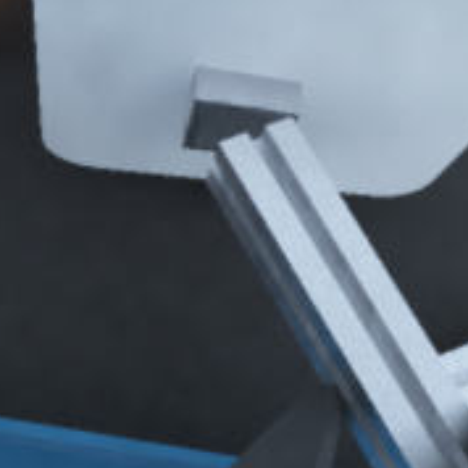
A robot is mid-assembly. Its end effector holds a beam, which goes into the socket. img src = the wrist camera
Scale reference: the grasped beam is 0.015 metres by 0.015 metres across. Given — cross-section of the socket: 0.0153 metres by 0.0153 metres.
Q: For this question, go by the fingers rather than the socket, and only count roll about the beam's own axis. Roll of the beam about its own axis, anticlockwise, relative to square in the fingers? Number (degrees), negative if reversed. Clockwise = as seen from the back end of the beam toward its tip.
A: -28
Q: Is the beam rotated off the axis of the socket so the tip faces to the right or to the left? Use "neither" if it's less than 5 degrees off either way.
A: left
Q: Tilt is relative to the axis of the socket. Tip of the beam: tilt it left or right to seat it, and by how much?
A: Right by 29°
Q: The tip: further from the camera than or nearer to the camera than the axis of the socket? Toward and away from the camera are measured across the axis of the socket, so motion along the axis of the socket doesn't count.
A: nearer
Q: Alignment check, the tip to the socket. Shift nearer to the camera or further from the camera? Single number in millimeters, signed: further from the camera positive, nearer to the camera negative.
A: 6.5
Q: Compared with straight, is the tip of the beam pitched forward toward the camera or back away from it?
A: The tip is pitched forward toward the camera.
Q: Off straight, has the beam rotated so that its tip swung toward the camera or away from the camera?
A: Toward the camera
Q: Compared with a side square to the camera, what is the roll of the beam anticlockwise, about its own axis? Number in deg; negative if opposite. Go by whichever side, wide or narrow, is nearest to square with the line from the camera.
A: -25
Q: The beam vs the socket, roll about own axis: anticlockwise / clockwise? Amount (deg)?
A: 0 degrees
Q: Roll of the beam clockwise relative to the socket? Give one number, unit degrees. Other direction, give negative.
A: 0
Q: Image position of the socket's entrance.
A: [239, 131]
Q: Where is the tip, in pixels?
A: [247, 149]
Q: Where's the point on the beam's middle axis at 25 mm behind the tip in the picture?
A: [314, 261]
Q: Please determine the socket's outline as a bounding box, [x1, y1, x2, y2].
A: [194, 106, 287, 153]
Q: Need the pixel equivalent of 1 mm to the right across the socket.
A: 5.1
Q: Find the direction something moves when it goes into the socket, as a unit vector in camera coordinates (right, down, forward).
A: [-0.09, -0.92, 0.37]
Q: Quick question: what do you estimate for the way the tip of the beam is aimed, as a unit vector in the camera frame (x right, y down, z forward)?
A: [-0.53, -0.84, 0.15]
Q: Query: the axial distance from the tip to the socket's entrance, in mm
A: 7.4
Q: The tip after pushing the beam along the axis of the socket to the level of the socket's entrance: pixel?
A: [247, 115]
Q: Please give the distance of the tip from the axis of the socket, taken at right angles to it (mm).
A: 6.7
